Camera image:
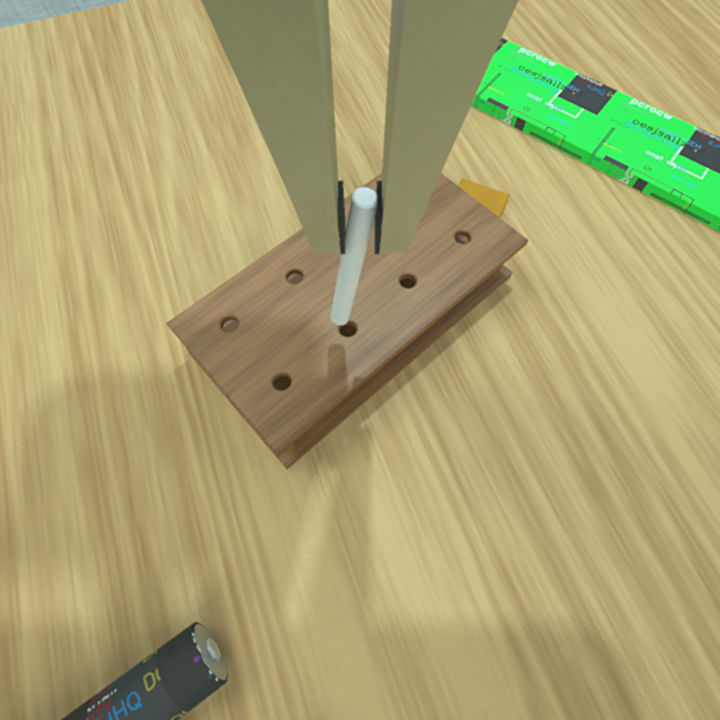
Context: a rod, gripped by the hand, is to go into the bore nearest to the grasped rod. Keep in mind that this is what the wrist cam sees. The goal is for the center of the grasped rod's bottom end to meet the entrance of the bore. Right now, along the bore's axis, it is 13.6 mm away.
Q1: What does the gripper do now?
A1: Tilt the rod's top 8° left, pivoting on its bottom. Move the rod 2 mm right and 3 mm farther from the camera. Then slide it straight in.
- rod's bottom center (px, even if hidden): (339, 317)
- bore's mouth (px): (347, 328)
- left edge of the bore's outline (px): (338, 328)
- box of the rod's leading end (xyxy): [331, 310, 347, 324]
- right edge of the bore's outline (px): (356, 327)
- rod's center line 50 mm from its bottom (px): (364, 203)
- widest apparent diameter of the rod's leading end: 16 px
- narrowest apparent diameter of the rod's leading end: 14 px
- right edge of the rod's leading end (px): (347, 317)
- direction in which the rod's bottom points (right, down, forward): [-0.14, 0.41, 0.90]
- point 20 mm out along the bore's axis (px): (346, 296)
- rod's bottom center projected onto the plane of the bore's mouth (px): (341, 337)
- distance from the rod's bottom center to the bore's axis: 4 mm
